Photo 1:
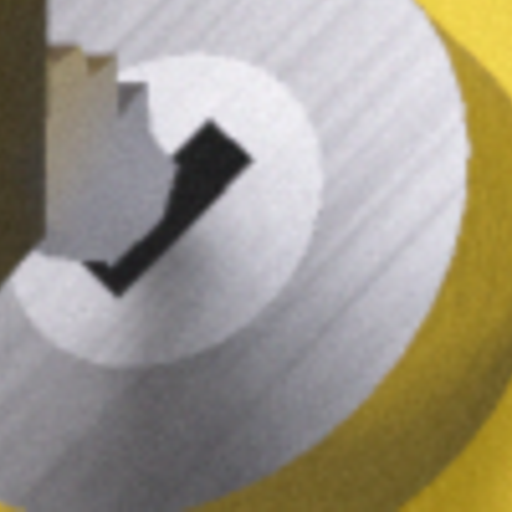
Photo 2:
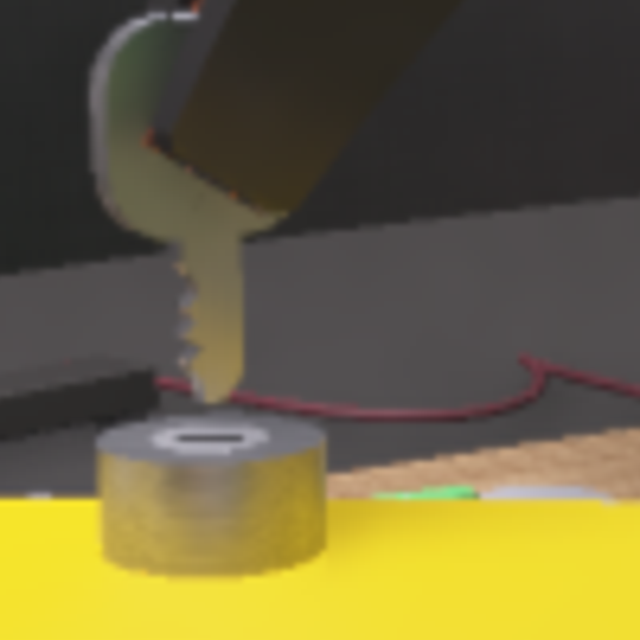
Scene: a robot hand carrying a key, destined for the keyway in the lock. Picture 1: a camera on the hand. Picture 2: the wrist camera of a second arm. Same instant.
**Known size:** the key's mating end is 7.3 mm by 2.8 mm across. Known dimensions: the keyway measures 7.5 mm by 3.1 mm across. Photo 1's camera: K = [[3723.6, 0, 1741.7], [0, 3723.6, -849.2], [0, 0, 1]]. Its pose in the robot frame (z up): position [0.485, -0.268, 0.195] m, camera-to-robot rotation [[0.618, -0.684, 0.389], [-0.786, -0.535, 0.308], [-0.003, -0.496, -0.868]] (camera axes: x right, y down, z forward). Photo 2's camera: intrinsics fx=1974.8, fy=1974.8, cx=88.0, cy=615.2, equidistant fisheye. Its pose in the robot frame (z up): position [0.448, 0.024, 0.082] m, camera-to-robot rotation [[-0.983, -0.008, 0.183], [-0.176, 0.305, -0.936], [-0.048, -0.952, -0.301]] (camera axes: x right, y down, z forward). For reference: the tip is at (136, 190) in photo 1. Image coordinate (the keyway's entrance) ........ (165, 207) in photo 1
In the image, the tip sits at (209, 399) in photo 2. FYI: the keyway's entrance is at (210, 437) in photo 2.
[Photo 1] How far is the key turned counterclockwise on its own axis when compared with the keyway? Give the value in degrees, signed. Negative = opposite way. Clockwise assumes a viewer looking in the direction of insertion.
34.0
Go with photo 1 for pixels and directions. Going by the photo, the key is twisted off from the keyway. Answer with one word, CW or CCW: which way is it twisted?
CCW
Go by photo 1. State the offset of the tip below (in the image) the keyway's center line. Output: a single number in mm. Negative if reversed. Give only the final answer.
0
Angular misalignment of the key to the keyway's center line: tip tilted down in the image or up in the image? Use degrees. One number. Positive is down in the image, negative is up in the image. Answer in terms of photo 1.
0.6
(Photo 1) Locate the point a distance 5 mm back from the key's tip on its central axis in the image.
(86, 157)
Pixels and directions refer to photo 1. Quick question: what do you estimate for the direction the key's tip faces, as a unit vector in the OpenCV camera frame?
[0.04, 0.51, 0.86]
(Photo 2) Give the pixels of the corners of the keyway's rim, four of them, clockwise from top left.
(178, 435), (245, 434), (242, 440), (175, 441)
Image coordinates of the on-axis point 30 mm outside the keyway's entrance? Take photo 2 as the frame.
(200, 169)
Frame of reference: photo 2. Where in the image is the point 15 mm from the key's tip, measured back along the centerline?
(206, 266)
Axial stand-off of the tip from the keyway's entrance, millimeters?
4 mm
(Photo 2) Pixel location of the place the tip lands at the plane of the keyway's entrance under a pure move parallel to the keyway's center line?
(210, 436)
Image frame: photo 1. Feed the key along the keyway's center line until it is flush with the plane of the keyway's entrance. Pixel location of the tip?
(174, 215)
